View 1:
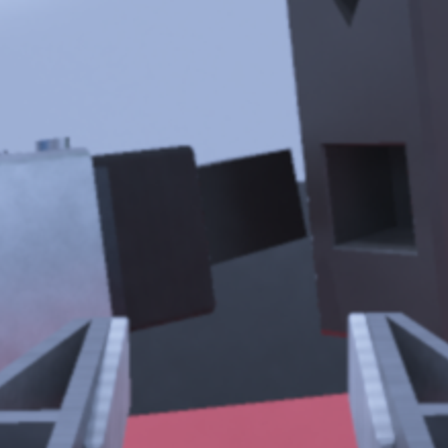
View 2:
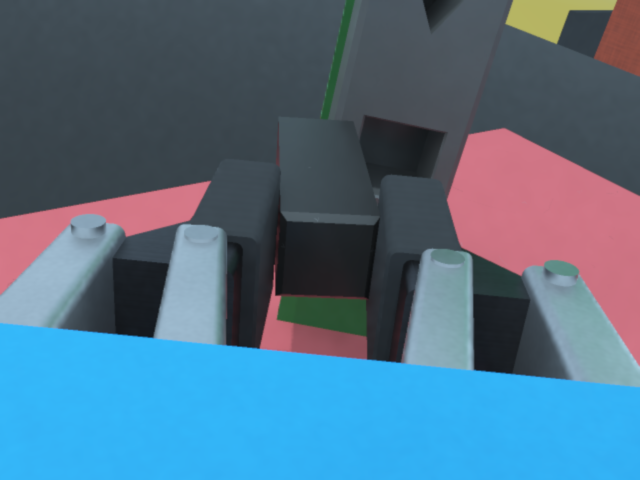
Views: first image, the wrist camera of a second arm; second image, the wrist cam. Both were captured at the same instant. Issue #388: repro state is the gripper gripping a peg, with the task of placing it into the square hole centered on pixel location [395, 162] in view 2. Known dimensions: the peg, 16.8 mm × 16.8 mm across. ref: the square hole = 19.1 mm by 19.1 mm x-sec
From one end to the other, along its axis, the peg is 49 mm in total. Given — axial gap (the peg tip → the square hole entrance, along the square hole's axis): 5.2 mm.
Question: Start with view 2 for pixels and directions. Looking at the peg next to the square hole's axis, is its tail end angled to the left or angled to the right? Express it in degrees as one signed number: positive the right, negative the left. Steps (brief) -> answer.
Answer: Leading end at (313, 151)
30 mm back along its center line: (320, 210)
If it were straight, that would be at (306, 212)
The difference has a component of 13.7 px to the right
At about 5.15 px/mm, that's 13.7 / 5.15 = 2.7 mm
Its tail end leans asin(2.7 / 30) = 5° that way, so its leading end points to the left
Answer: 5
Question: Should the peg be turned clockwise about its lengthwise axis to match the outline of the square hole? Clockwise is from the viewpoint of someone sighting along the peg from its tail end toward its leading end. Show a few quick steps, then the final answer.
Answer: Across its leading end, its midline runs from (281, 150) to (344, 153)
Matched to the square hole, that would run from (282, 146) to (343, 157)
So it's rolled about 7° anticlockwise
Answer: yes
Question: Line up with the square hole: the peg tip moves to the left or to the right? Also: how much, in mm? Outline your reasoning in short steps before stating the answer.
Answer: Leading end at (313, 151), square hole at (395, 162)
Gap along the axis ≈ 5.2 mm
Pushed straight in, it lands at (313, 143)
Its miss has a component of 80.5 px to the left
Scale that way ≈ 4.22 px/mm
Offset = 80.5 / 4.22 = 19.1 mm
Answer: right, 19.1 mm
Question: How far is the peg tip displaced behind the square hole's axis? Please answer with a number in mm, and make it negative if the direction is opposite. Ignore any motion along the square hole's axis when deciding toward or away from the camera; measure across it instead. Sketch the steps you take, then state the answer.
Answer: View 2: leading end at (313, 151), square hole at (395, 162)
View 1: leading end at (268, 196), square hole at (367, 197)
Let g be the gap along the axis, d the offset away from view 2's camera, and s the offset to the right in view 2
s ≈ -19.1 mm
In view 2 it looks -5.3 mm out along the axis: 0.41 g + 0.91 d + 0.12 s = -5.3
In view 1 it looks 17.9 mm out along the axis: 0.65 g - 0.01 d - 0.76 s = 17.9
Solving: g = 5.1 mm, d = -5.6 mm
Answer: -5.6
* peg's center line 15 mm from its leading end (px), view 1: (217, 209)
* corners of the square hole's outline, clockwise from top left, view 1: (322, 145), (403, 145), (414, 252), (333, 246)
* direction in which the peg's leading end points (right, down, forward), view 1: [0.62, -0.06, 0.78]
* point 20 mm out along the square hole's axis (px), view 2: (400, 200)
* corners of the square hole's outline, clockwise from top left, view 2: (365, 117), (445, 133), (422, 205), (347, 190)
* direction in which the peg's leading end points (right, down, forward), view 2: [-0.05, -0.48, 0.87]
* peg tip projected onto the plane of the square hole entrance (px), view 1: (287, 191)
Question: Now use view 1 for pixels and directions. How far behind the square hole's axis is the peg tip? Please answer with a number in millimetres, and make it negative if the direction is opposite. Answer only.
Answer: 19.3
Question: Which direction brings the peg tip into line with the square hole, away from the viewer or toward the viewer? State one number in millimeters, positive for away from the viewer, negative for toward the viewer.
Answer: -19.3
